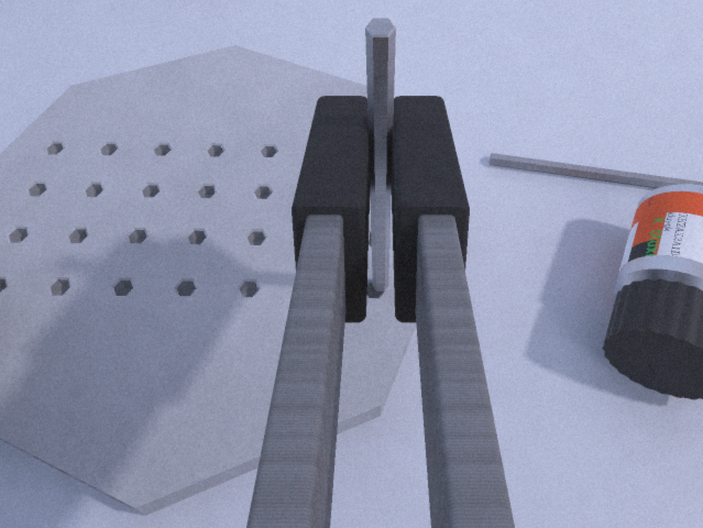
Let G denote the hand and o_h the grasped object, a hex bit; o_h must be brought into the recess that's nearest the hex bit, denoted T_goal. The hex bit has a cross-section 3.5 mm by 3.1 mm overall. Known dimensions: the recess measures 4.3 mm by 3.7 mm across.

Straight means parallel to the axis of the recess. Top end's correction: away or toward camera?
away

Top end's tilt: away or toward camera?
toward

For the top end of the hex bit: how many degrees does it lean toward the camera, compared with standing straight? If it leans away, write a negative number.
+6°

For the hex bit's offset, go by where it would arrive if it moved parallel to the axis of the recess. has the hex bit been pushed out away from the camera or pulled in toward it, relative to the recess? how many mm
pushed out away from the camera, 0.9 mm

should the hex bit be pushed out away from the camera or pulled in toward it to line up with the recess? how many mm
pulled in toward the camera, 0.9 mm

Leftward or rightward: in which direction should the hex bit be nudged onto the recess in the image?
Leftward

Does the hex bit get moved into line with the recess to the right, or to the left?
left
